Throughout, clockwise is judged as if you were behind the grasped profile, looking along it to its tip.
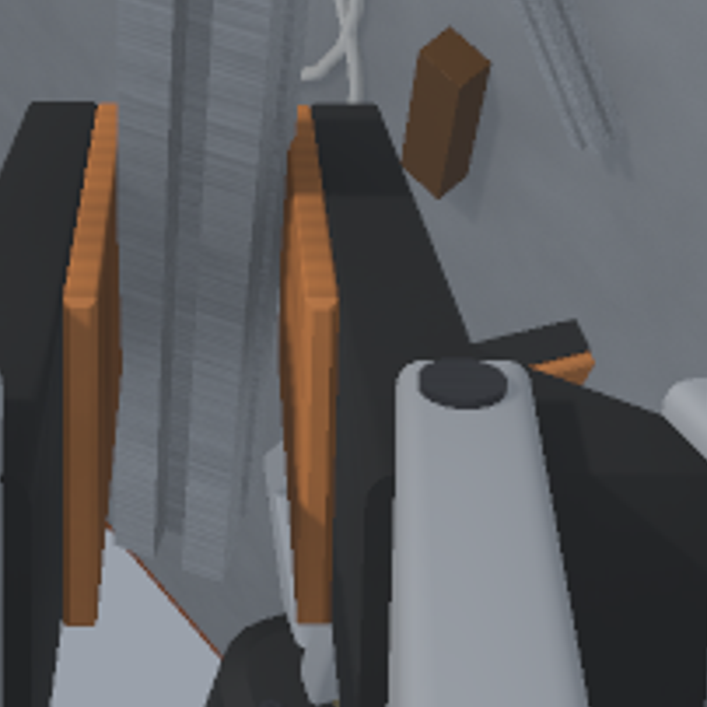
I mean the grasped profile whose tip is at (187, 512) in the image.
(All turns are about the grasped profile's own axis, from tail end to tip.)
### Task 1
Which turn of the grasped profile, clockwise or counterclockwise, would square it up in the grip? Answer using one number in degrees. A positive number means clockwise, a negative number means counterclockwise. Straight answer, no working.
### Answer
-19
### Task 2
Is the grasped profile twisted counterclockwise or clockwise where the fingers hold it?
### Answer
clockwise
